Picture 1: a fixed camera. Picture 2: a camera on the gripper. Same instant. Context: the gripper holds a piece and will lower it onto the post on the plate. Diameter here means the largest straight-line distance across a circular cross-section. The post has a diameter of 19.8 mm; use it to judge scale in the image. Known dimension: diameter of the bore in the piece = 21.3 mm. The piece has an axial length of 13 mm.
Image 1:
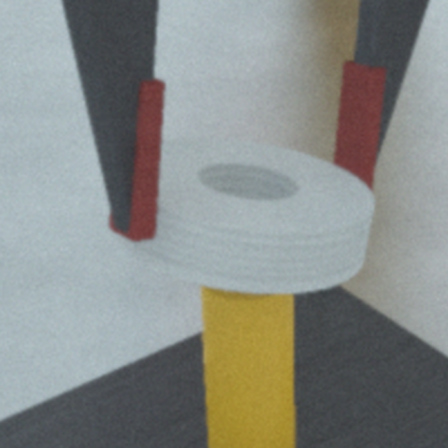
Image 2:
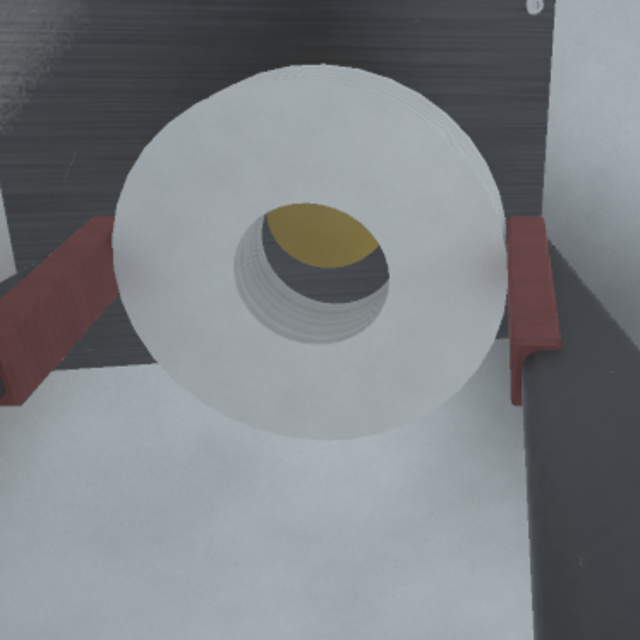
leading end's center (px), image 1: (239, 238)
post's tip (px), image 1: (246, 275)
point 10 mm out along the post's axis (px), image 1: (245, 234)
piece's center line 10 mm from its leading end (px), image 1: (246, 195)
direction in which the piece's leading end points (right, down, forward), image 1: [-0.19, 0.92, 0.33]
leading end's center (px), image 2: (331, 241)
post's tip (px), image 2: (330, 211)
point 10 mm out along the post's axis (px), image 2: (331, 232)
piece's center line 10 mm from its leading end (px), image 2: (316, 267)
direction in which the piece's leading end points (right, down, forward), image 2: [0.00, -0.35, 0.94]
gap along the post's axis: 8.1 mm
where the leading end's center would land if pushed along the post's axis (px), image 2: (330, 223)
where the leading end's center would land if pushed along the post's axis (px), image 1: (240, 271)
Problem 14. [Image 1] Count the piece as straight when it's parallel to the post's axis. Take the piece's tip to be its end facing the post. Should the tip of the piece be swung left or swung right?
It should be swung right.
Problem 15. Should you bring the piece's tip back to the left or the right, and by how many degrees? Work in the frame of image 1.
The right, 10°
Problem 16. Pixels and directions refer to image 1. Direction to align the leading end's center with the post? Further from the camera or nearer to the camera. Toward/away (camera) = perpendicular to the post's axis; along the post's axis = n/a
nearer
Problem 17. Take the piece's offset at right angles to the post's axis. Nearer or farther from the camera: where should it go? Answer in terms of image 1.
nearer
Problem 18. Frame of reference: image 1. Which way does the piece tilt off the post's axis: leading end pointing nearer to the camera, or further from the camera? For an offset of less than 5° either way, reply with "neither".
nearer
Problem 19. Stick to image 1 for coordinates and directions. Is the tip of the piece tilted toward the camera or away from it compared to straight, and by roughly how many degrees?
Toward the camera, 8°
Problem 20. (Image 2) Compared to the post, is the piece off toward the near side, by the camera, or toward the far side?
Toward the far side, 2.1 mm.
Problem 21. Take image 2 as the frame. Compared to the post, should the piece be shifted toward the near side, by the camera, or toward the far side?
Toward the near side, 2.1 mm.
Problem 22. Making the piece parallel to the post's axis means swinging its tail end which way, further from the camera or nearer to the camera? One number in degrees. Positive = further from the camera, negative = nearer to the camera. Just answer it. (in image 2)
-1
